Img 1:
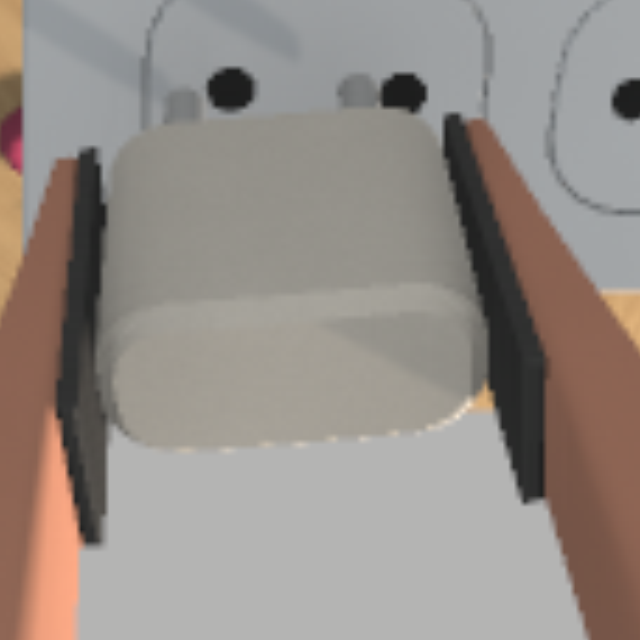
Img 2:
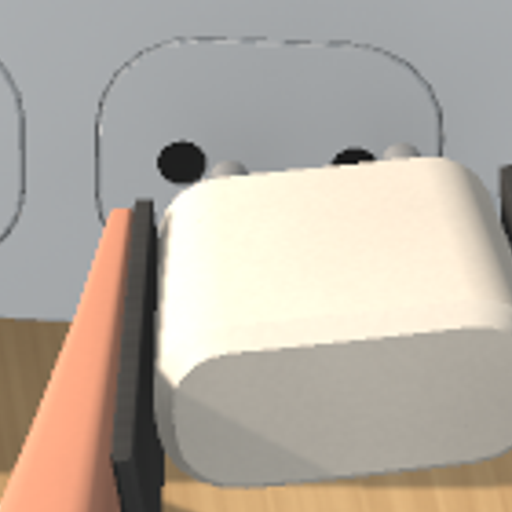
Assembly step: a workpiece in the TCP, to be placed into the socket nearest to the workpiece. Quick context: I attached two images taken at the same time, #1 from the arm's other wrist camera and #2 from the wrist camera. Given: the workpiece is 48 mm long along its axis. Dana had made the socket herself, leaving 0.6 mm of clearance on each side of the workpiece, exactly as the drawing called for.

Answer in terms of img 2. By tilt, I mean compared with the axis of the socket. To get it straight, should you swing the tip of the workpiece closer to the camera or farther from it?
closer
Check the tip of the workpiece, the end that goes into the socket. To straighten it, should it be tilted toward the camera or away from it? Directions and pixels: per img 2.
Toward the camera
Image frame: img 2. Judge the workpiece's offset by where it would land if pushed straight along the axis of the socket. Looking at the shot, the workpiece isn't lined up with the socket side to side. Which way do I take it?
Left
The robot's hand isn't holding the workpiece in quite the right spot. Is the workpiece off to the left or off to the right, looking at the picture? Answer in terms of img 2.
It's off to the right.
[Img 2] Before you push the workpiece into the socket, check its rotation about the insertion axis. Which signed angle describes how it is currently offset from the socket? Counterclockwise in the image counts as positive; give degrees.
+8°
